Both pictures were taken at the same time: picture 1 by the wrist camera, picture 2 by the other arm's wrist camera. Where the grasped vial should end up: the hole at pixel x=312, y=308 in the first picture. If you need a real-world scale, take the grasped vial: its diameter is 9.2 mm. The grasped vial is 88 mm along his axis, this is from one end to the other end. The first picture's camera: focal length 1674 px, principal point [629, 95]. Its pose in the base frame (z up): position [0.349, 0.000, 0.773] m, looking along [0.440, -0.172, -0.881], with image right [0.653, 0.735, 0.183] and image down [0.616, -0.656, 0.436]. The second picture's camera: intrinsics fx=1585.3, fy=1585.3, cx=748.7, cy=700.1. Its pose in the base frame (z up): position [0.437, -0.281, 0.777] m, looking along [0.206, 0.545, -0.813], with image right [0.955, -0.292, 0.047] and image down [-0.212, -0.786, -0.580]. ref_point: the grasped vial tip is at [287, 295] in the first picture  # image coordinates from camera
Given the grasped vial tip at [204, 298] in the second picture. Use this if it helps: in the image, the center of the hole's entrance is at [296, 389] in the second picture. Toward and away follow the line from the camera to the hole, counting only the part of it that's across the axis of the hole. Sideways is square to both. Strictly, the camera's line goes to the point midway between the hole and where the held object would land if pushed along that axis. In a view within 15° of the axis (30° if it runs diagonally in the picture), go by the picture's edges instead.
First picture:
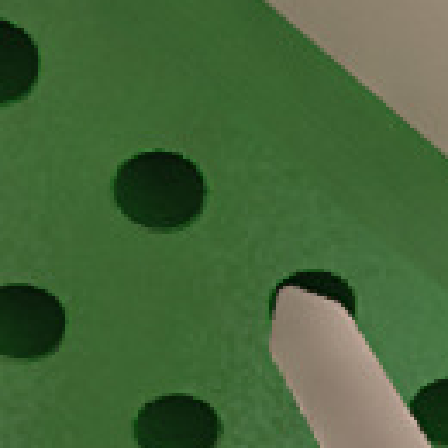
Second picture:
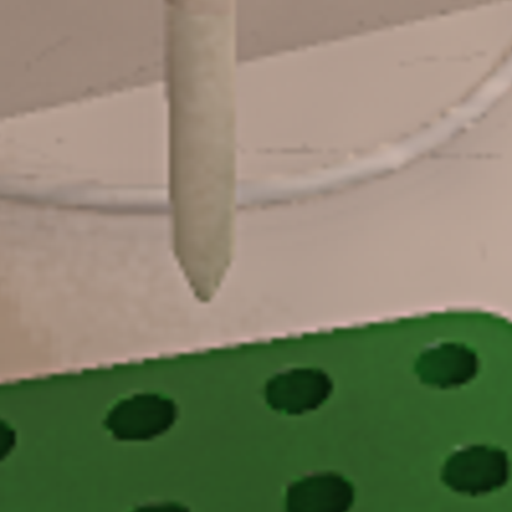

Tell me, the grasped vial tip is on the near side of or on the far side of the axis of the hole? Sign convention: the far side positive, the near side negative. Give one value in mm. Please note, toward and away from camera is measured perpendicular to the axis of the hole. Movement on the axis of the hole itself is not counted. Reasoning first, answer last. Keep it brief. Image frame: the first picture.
The first picture: tip at [287, 295], hole at [312, 308]
The second picture: tip at [204, 298], hole at [296, 389]
Let g be the gap along the axis, d the offset away from the first picture's camera, and s the offset to the right in the first picture
s ≈ -2.8 mm
In the first picture it looks -1.6 mm out along the axis: 0.54 g + 0.84 d + 0.01 s = -1.6
In the second picture it looks 15.9 mm out along the axis: 0.74 g - 0.5 d + 0.45 s = 15.9
Solving: g = 15.3 mm, d = -11.7 mm
So: -11.7
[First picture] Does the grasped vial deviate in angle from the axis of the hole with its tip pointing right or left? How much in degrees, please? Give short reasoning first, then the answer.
Tip at [287, 295]
20 mm back along its center line: [346, 397]
If it were straight, that would be at [288, 402]
The difference has a component of 58.5 px right
At about 9.98 px/mm, that's 58.5 / 9.98 = 5.9 mm
Its rear end leans asin(5.9 / 20) = 17° that way, so its tip points left
So: left, 17°
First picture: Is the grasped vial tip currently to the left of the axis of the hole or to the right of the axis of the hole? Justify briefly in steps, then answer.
Tip at [287, 295], hole at [312, 308]
Gap along the axis ≈ 15.3 mm
Pushed straight in, it lands at [287, 226]
Its miss has a component of 23.6 px left
Scale that way ≈ 8.38 px/mm
Offset = 23.6 / 8.38 = 2.8 mm
So: left
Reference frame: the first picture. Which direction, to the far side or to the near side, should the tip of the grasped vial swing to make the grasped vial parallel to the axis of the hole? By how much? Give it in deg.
far side, 1°
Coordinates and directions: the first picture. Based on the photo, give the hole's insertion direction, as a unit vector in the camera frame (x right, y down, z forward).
[-0.18, -0.44, 0.88]
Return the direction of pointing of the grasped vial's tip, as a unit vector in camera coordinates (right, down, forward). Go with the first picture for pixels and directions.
[-0.46, -0.43, 0.78]
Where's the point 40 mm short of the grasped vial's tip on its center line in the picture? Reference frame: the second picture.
[201, 34]
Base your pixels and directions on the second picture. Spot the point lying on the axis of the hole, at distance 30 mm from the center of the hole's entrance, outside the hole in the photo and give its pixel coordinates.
[257, 236]
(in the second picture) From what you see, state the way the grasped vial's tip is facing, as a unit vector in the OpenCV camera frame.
[-0.21, 0.75, 0.63]
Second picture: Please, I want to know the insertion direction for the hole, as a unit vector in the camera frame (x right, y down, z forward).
[-0.05, 0.58, 0.81]
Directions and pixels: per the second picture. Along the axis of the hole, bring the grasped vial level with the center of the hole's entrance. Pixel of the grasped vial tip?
[226, 372]
